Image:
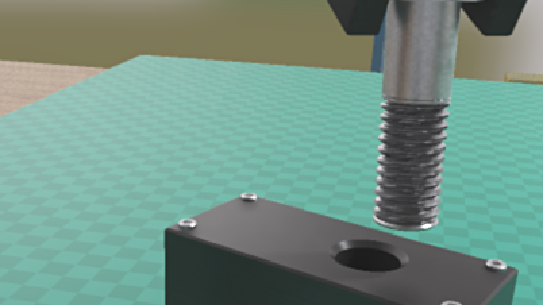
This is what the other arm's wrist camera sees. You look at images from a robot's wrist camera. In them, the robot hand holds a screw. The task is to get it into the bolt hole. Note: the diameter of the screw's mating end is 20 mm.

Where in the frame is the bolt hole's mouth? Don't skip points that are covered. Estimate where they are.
(368, 254)
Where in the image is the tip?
(404, 221)
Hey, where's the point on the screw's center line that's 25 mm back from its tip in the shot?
(412, 139)
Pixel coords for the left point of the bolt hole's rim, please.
(335, 250)
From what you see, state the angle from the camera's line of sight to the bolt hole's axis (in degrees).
66
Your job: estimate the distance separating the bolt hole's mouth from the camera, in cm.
23.7 cm
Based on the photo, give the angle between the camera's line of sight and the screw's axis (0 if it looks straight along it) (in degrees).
72
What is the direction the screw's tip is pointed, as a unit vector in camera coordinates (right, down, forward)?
[-0.01, 0.94, 0.35]
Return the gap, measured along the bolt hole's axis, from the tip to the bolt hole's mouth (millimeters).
13.4
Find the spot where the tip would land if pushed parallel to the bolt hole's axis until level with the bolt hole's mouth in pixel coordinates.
(399, 261)
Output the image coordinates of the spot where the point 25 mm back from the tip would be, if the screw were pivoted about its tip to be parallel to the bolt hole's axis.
(415, 140)
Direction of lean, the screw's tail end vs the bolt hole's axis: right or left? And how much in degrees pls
2 deg left
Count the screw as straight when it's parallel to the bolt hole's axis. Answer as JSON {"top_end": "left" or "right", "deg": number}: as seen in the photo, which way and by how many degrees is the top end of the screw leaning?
{"top_end": "left", "deg": 2}
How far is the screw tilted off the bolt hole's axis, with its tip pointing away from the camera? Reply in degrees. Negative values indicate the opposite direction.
-3
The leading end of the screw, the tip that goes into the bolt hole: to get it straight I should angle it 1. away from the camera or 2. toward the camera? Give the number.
1
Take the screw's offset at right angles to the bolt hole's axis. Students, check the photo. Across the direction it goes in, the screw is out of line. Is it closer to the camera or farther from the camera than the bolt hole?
Closer
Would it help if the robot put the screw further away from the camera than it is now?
Yes
